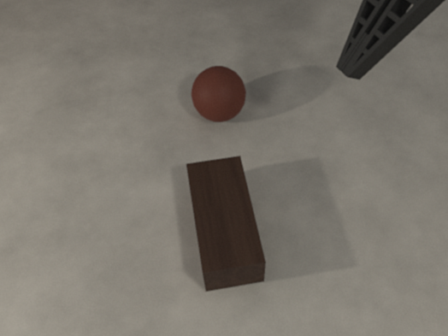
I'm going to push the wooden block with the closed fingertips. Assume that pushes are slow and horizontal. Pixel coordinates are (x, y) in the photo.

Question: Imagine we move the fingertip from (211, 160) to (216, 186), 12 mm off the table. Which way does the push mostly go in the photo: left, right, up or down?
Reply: down

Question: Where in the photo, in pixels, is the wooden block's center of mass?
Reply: (223, 220)

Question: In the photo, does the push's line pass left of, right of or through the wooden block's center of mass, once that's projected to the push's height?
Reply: Through it

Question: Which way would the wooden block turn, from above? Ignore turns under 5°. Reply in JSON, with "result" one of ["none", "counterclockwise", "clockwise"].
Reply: {"result": "none"}
